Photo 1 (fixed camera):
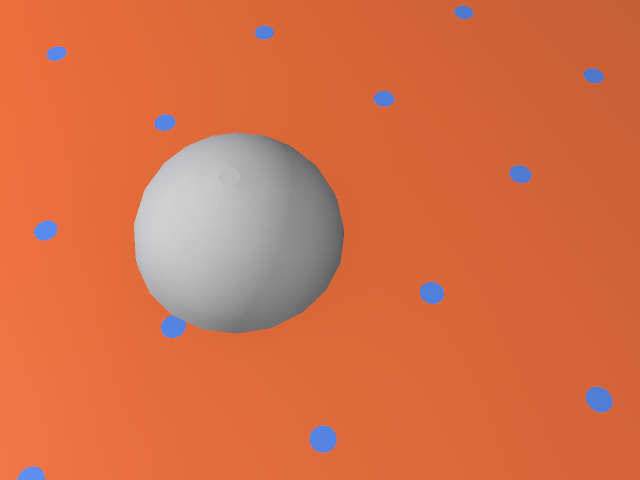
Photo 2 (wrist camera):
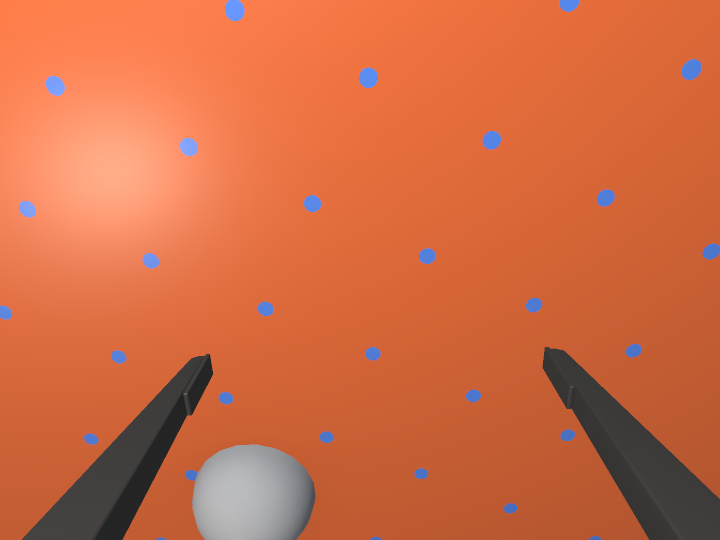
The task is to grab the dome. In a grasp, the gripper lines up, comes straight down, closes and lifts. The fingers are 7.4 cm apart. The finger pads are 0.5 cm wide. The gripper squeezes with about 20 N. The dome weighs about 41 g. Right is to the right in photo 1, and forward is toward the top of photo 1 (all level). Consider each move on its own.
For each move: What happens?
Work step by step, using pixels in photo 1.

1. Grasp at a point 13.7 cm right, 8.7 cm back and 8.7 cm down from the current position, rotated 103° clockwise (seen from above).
Open fingertips: (135, 154) and (367, 235)
Their height above the table: 2.0 cm
Way in: clear.
The fingers overlap it by 1.3 cm from their tips.
They meet a corner or a slope.
That's too steep for friction to hold.
Answer: It slips out of the fingers as they lift.

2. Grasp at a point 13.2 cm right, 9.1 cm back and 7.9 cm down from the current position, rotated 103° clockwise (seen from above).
Open fingertips: (110, 150) and (350, 235)
Their height above the table: 2.7 cm
Way in: clear.
The fingers overlap it by 0.5 cm from their tips.
They meet a corner or a slope.
That's too steep for friction to hold.
Answer: It slips out of the fingers as they lift.

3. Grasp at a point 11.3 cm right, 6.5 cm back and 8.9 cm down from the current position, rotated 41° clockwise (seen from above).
Open fingertips: (68, 200) and (272, 81)
Their height above the table: 1.7 cm
Way in: clear.
Between the pads: nothing. They close 0.2 cm to the side of it.
Answer: The fingers miss it, and close on air.
